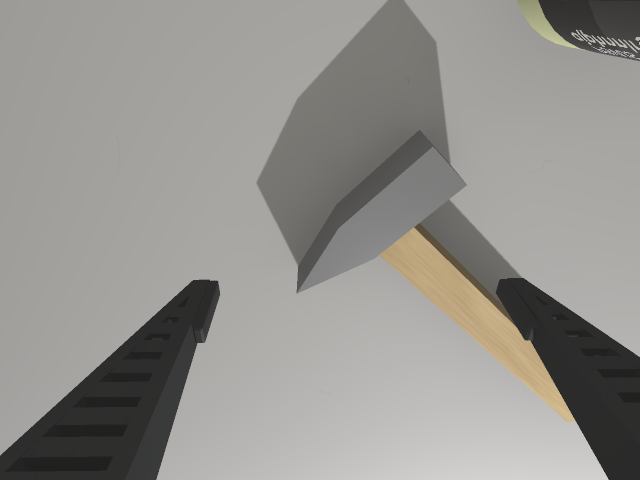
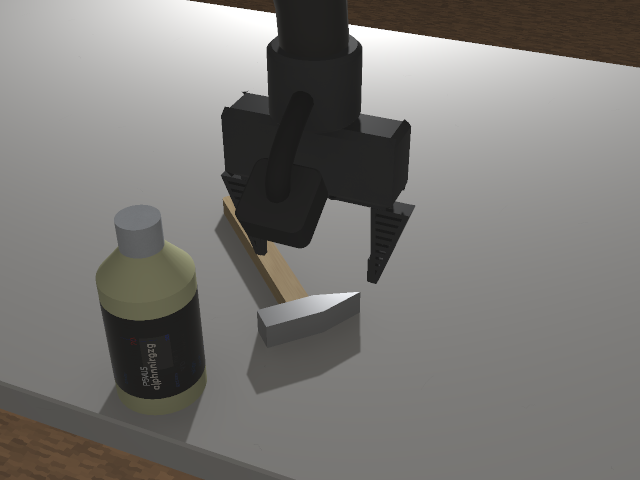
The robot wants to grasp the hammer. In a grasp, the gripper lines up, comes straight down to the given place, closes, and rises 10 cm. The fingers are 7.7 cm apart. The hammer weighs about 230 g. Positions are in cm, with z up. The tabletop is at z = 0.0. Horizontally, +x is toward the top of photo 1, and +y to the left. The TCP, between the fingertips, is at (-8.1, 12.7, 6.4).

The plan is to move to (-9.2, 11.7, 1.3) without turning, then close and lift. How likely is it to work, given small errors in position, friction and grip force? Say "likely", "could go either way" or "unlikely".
could go either way
